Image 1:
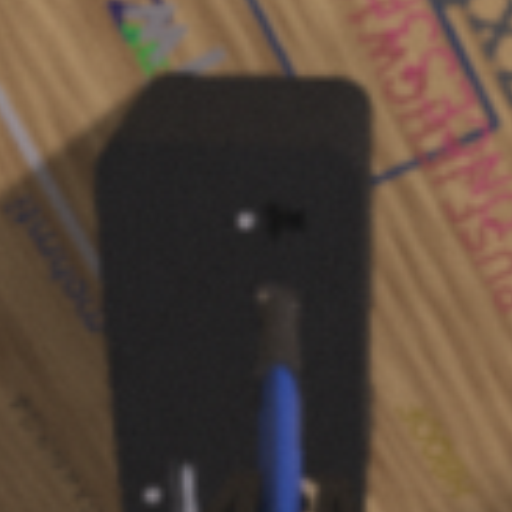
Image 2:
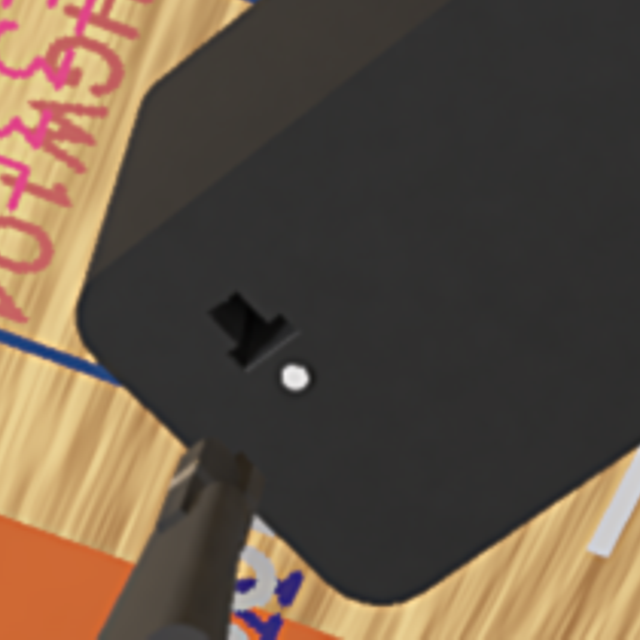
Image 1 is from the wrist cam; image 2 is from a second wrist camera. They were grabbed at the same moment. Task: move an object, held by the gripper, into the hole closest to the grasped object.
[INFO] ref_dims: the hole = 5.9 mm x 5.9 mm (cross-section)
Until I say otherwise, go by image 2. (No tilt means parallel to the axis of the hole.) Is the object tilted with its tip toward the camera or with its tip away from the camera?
It's tilted 5° with its tip away from the camera.

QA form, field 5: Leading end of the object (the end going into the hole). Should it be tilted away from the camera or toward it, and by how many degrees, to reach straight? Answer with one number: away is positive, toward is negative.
-5°

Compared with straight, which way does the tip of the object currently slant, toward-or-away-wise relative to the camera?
Away from the camera

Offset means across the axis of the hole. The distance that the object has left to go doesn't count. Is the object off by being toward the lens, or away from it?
Toward the lens, 2.0 mm.

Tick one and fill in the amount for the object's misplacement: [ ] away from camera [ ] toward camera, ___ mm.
Toward camera, 2.0 mm

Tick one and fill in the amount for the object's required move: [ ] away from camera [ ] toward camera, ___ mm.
Away from camera, 2.0 mm

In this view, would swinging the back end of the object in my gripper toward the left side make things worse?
Yes

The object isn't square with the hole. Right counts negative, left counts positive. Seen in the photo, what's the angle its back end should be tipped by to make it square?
-4°
